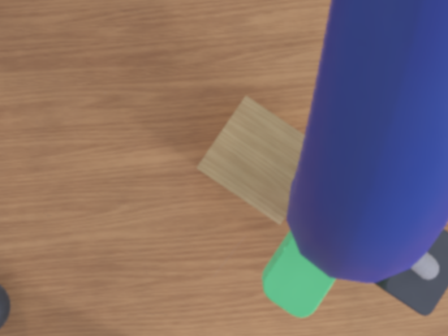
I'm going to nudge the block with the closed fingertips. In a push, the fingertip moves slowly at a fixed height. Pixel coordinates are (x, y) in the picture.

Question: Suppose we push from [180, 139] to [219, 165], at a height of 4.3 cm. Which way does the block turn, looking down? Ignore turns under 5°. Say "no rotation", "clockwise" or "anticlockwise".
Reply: anticlockwise

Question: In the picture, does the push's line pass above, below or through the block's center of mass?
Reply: Below it

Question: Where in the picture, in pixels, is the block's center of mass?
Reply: [262, 161]

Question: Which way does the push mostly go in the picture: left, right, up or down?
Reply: right
